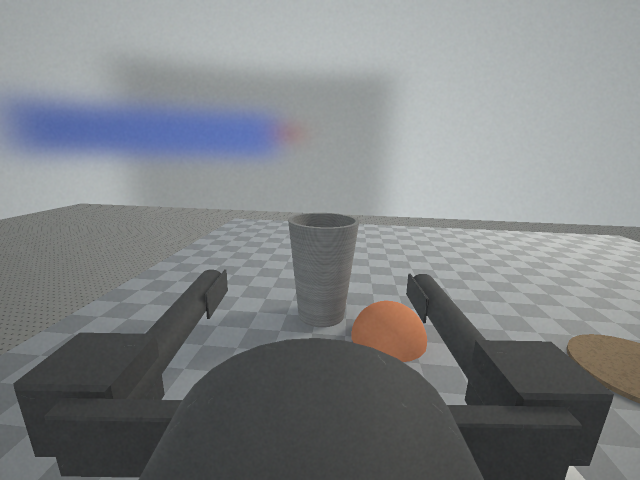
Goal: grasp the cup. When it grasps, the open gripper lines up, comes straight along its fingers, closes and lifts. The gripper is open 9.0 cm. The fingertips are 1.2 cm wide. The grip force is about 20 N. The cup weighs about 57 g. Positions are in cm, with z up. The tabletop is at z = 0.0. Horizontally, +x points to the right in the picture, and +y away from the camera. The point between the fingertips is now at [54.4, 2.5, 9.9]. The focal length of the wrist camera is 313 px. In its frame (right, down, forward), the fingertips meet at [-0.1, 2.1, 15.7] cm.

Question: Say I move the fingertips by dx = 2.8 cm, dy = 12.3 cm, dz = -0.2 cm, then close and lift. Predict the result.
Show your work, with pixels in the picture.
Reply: Open fingertips: [298, 226] and [400, 228]
Their height above the table: 9.7 cm
Way in: a finger hits the cup at [297, 225].
Answer: A finger hits the cup on the way in.
